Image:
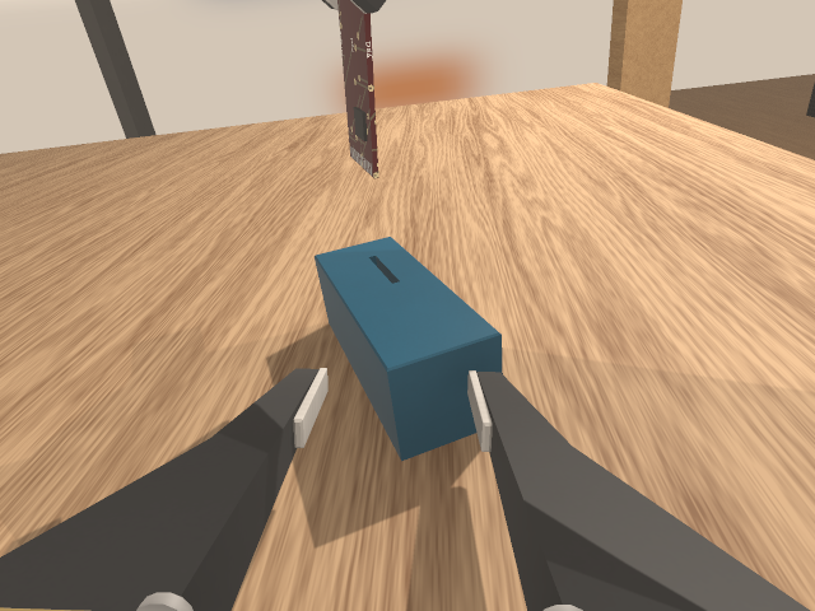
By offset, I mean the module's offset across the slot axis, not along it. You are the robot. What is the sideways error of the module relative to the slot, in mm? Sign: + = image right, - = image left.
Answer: -1.3 mm

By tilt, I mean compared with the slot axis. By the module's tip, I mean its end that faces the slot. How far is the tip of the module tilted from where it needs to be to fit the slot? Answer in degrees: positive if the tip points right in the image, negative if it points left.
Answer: -5°

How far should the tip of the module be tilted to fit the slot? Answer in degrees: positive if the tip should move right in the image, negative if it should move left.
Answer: +5°

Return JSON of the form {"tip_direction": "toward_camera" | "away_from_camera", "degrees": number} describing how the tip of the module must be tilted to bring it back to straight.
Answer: {"tip_direction": "toward_camera", "degrees": 5}

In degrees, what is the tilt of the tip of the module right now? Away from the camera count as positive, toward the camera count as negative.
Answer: +5°

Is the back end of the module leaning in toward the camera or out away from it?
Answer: toward

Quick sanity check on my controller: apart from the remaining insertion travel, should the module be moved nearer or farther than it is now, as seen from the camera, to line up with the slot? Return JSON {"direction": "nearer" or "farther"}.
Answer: {"direction": "nearer"}
